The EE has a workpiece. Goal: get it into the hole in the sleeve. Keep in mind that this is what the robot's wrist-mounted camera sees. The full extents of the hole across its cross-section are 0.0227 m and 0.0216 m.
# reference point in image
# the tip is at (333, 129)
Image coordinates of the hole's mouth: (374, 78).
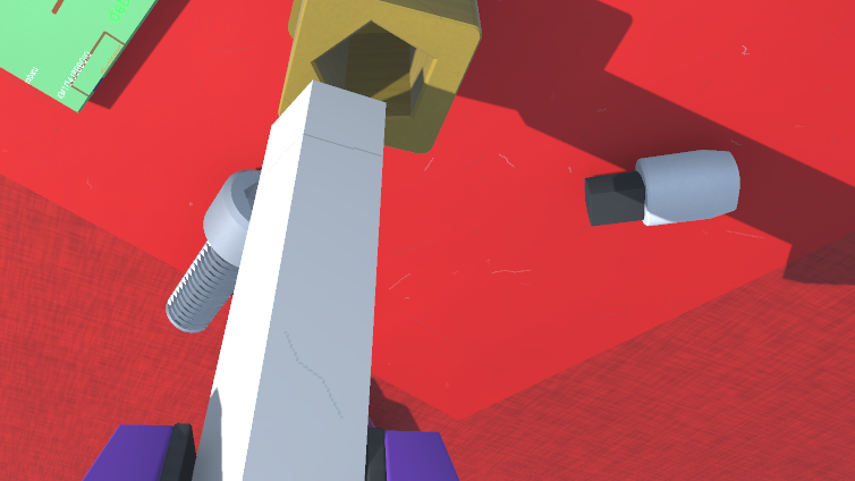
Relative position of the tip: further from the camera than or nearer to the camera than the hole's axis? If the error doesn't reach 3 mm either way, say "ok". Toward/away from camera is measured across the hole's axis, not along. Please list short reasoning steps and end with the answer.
Tip at (333, 129), hole at (374, 78)
Gap along the axis ≈ 11.1 mm
Pushed straight in, it lands at (337, 94)
Its miss has a component of 19.3 px further from the camera
Scale that way ≈ 4.24 px/mm
Offset = 19.3 / 4.24 = 4.6 mm
Answer: further
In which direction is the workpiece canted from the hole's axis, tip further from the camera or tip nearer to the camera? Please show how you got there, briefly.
If it were straight, the workpiece would be seen about 38° from end-on
It's seen about 41° from end-on
Its back end leans 41 - 38 = 3° further from the camera, so its tip points nearer to the camera
Answer: nearer
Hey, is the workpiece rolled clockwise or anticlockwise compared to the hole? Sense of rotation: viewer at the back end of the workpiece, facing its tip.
anticlockwise
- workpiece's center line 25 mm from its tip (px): (320, 229)
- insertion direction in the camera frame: [0.08, -0.68, 0.73]
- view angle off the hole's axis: 34°
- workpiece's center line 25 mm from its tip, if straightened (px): (322, 224)
